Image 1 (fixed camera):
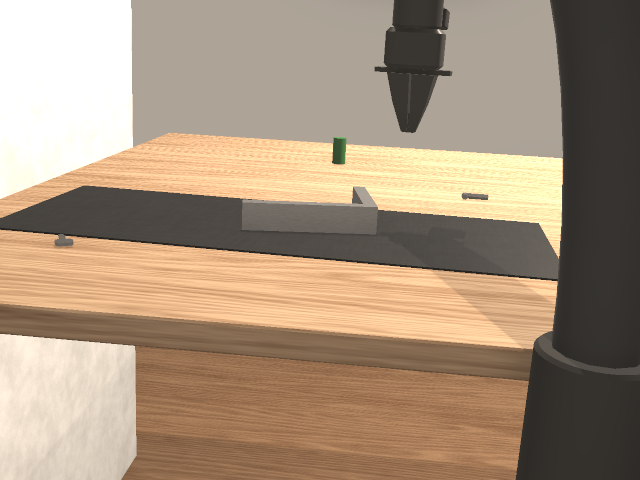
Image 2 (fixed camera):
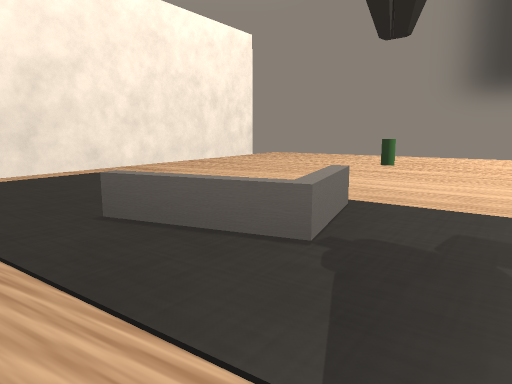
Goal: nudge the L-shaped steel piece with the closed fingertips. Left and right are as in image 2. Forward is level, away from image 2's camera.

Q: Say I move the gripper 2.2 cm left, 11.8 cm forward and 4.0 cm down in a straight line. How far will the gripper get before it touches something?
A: All the way
